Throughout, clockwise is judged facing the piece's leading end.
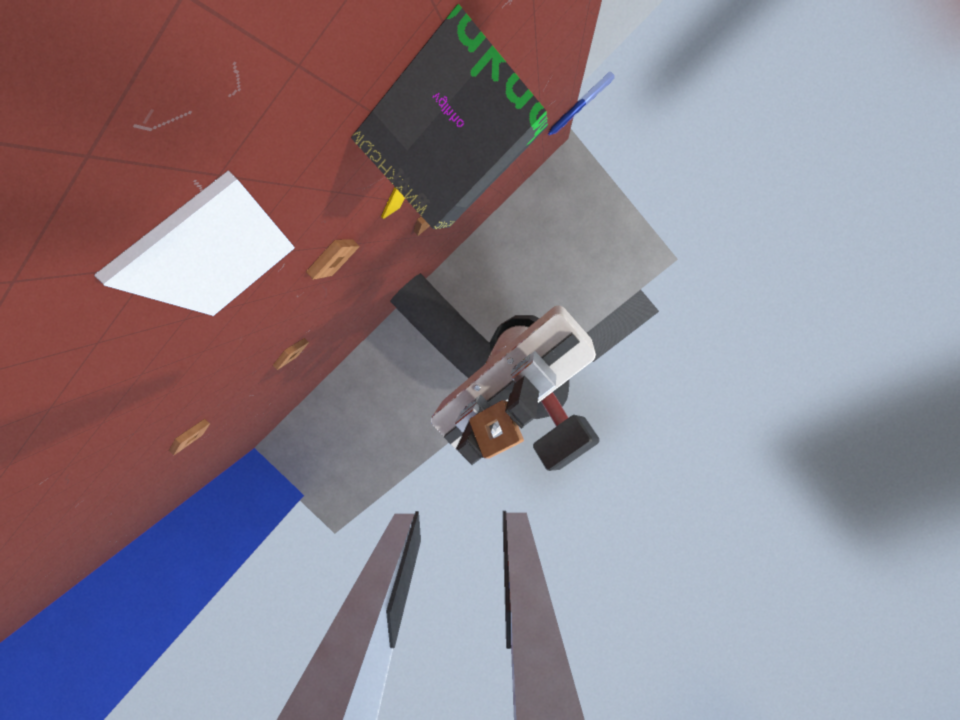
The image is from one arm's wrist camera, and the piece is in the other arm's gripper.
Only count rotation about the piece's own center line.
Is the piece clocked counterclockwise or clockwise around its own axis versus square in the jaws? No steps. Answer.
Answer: Clockwise
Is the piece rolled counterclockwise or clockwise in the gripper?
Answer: Clockwise
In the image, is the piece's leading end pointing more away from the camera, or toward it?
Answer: Toward
